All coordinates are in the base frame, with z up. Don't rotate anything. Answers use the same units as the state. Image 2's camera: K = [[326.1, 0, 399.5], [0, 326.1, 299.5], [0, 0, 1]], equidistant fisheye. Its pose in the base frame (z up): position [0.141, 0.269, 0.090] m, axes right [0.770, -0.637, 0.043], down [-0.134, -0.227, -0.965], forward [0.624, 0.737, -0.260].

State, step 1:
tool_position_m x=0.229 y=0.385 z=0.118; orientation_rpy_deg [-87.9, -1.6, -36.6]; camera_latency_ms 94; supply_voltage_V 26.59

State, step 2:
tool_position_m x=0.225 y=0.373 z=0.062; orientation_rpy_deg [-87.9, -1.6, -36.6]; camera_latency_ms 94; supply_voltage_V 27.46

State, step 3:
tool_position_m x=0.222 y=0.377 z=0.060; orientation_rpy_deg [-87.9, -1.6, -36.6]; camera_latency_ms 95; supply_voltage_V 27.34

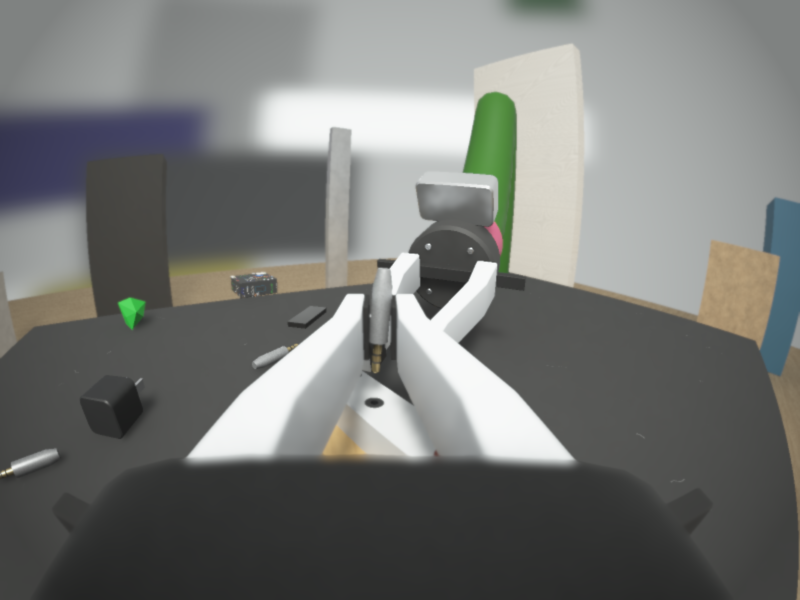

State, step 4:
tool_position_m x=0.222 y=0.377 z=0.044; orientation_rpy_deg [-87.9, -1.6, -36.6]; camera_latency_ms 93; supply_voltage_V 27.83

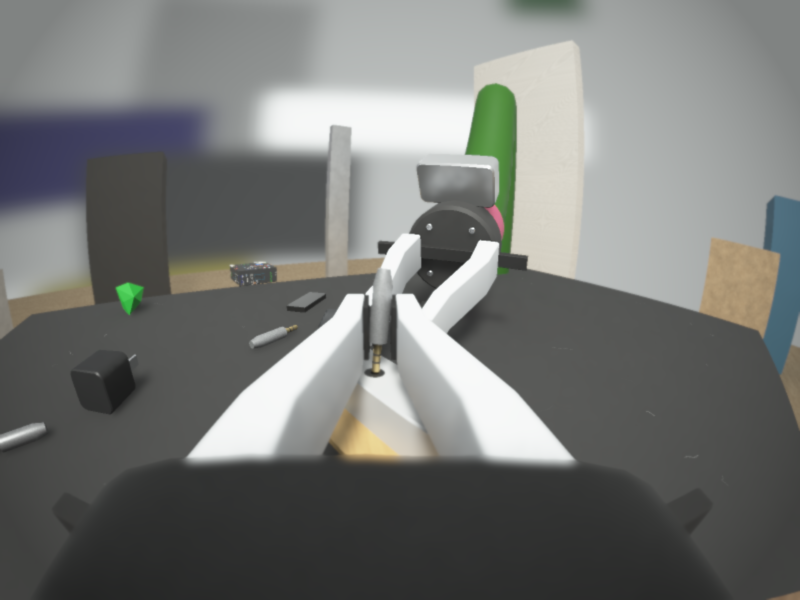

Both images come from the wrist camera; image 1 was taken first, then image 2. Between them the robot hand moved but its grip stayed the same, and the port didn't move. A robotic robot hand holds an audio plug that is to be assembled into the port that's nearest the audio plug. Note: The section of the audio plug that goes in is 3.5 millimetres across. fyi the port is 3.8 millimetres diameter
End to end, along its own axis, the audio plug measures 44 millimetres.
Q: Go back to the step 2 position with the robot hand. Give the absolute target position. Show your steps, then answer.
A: Now at x=0.222 y=0.377 z=0.044
Move by x=0.003 y=-0.004 z=0.018
x: 0.222 + 0.003 = 0.225
y: 0.377 - 0.004 = 0.373
z: 0.044 + 0.018 = 0.062
Final answer: x=0.225 y=0.373 z=0.062
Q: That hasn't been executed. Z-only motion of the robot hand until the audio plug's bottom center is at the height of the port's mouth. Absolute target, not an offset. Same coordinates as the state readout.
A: x=0.222 y=0.377 z=0.044
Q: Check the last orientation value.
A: [-87.9, -1.6, -36.6]
